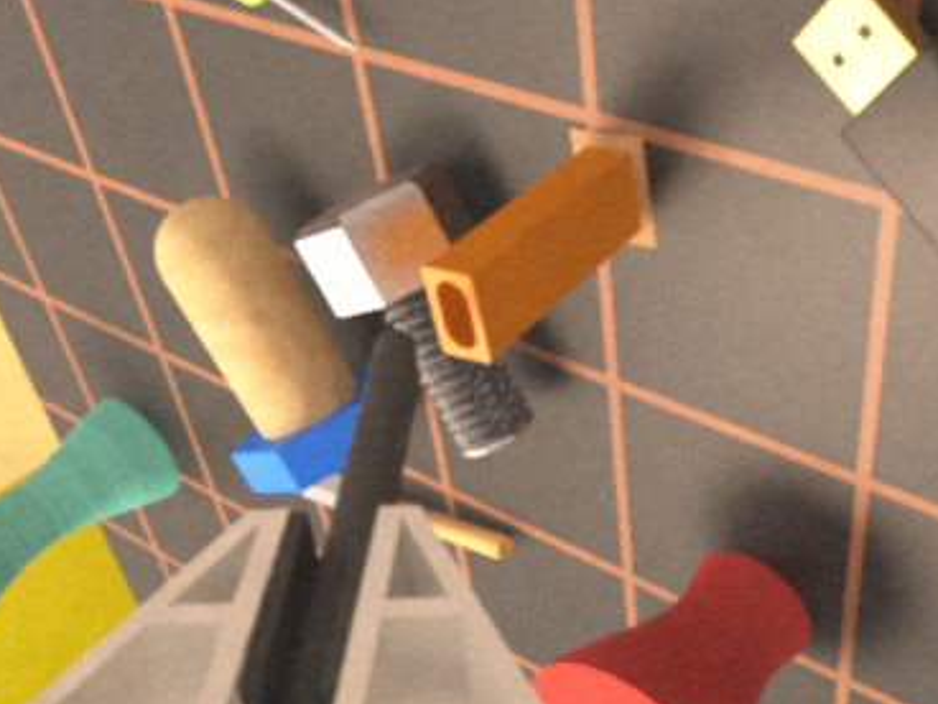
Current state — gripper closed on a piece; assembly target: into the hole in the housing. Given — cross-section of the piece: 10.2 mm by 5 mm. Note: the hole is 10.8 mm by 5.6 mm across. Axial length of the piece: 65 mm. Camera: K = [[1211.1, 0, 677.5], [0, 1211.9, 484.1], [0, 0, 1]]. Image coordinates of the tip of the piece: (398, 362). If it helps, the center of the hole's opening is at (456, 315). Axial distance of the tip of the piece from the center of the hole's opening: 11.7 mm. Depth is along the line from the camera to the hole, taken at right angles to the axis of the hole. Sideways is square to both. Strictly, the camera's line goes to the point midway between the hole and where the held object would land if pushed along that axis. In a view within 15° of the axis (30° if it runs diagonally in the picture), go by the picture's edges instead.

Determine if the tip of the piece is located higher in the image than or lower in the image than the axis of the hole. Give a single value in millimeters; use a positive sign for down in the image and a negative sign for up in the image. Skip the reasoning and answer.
0

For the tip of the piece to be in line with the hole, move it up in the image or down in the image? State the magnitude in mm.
0 mm

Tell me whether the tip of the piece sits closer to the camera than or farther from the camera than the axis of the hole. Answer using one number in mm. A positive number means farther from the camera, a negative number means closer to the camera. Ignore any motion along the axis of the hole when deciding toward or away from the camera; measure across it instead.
1

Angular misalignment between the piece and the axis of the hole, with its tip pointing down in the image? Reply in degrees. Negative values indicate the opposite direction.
-20

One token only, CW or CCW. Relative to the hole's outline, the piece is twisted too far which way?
CW

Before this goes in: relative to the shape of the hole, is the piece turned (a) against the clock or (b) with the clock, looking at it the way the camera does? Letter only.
b

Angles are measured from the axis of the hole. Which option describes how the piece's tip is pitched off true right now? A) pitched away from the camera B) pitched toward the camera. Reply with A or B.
A

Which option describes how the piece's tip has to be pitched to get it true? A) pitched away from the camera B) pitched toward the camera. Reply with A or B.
B

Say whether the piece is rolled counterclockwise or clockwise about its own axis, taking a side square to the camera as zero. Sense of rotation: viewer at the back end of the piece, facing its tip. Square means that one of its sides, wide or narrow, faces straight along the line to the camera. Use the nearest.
Counterclockwise
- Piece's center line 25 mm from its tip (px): (371, 482)
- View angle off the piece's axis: 34 deg
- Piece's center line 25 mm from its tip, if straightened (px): (260, 473)
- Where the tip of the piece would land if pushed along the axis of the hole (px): (454, 317)
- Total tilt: 33 deg
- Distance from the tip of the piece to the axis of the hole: 1 mm
